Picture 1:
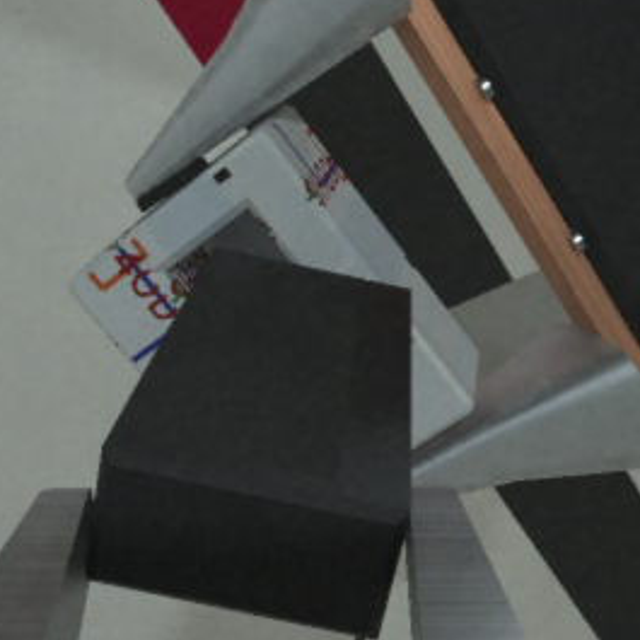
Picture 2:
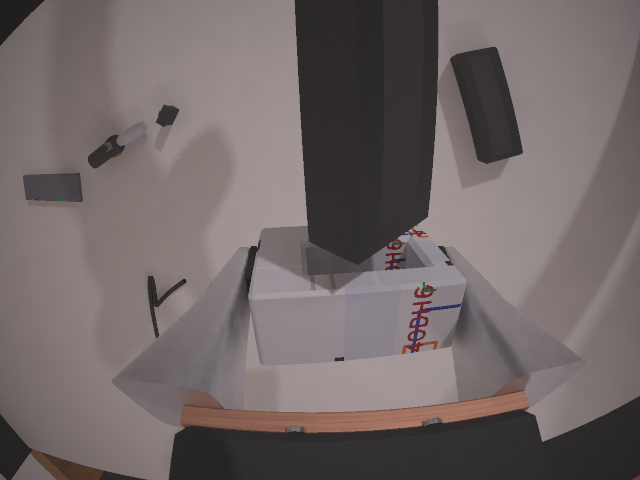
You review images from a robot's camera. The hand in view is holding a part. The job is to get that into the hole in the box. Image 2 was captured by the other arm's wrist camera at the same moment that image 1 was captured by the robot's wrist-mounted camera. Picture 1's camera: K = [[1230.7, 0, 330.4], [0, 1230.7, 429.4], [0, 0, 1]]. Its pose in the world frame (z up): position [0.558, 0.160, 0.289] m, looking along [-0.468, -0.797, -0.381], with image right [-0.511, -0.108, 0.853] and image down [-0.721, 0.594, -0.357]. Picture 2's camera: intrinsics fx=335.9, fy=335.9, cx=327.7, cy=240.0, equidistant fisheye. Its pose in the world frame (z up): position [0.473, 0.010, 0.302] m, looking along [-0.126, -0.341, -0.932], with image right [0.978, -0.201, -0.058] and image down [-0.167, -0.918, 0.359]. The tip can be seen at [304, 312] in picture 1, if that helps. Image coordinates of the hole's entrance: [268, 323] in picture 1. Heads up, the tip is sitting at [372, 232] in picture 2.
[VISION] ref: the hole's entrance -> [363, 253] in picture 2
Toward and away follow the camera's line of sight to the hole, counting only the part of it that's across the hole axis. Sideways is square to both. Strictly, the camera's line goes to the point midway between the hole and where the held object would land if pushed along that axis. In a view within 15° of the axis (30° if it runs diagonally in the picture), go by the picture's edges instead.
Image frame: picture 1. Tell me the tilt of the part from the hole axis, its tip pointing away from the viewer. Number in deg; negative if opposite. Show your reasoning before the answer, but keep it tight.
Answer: Tip at [304, 312]
50 mm back along its center line: [275, 424]
If it were straight, that would be at [244, 432]
The difference has a component of 21.3 px toward the viewer
At about 6.4 px/mm, that's 21.3 / 6.4 = 3.3 mm
Its rear end leans asin(3.3 / 50) = 4° that way, so its tip points away from the viewer
Answer: 4

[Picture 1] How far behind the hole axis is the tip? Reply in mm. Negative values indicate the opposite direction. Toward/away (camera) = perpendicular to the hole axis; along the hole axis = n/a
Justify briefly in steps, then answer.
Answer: Picture 1: tip at [304, 312], hole at [268, 323]
Picture 2: tip at [372, 232], hole at [363, 253]
Let g be the gap along the axis, d the offset away from picture 1's camera, and s the offset to the right in picture 1
s ≈ 4.8 mm
In picture 1 it looks -4.9 mm out along the axis: 0.39 g + 0.92 d - 0.02 s = -4.9
In picture 2 it looks 6.1 mm out along the axis: 0.89 g + 0.36 d - 0.27 s = 6.1
Solving: g = 12.6 mm, d = -10.6 mm
Answer: -10.6

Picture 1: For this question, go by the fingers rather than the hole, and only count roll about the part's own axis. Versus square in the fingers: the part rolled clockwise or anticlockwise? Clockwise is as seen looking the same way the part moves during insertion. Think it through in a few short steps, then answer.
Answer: Across its tip, its midline runs from [215, 293] to [393, 331]
Square in the fingers, that would run from [214, 310] to [395, 313]
So it's rolled about 12° clockwise
Answer: Clockwise

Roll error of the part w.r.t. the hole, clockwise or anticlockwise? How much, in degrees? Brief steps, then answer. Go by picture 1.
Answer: Across its tip, its midline runs from [215, 293] to [393, 331]
Matched to the hole, that would run from [246, 241] to [359, 380]
So it's rolled about 40° anticlockwise
Answer: 40° anticlockwise

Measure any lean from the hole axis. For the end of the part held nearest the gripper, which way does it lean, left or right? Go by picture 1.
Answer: right

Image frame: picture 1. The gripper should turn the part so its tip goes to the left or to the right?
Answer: So the tip goes to the right.
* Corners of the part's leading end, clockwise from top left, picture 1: [222, 253], [402, 292], [384, 368], [208, 331]
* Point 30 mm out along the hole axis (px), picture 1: [233, 385]
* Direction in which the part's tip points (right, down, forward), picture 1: [0.06, -0.40, 0.92]
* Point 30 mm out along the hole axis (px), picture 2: [366, 165]
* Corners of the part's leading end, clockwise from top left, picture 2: [316, 245], [384, 208], [421, 221], [357, 265]
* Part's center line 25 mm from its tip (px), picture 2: [374, 148]
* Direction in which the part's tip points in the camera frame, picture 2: [0.03, 0.87, 0.50]
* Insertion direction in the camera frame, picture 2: [0.01, 0.91, 0.42]
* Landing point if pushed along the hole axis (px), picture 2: [371, 270]
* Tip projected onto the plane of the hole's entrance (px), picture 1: [315, 289]
